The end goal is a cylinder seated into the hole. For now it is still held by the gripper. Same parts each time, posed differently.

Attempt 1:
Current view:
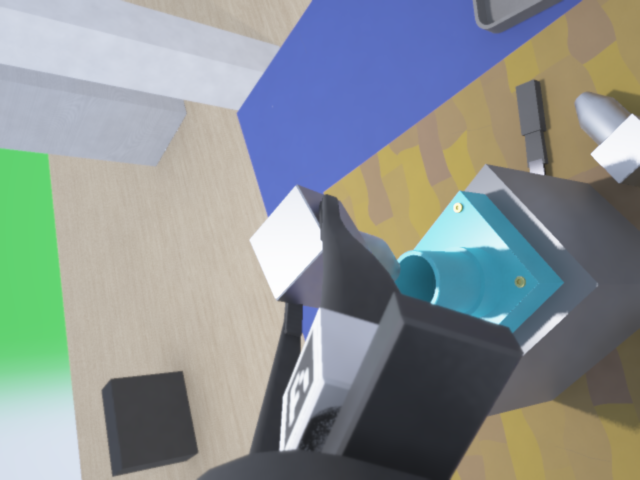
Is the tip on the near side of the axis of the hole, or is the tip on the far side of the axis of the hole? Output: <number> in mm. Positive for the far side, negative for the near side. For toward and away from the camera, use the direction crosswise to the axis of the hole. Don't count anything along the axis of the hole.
1.3
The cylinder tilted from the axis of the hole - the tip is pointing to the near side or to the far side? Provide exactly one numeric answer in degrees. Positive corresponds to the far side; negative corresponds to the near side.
8
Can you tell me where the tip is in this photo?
x=389, y=270
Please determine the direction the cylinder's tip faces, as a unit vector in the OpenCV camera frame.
[0.69, 0.22, 0.69]
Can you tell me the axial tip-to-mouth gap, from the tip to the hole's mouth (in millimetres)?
11.9 mm

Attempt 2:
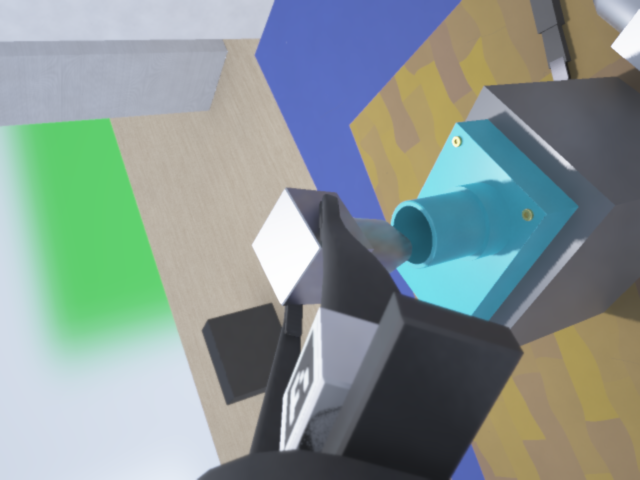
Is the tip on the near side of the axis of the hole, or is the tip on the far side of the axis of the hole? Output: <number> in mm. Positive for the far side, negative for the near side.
3.2
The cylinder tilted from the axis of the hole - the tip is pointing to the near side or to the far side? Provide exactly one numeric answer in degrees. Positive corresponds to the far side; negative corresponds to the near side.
10
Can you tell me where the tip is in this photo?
x=402, y=249
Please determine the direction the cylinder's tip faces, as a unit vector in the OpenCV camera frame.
[0.79, 0.04, 0.61]
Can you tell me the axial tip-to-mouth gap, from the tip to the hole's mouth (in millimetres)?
3.6 mm
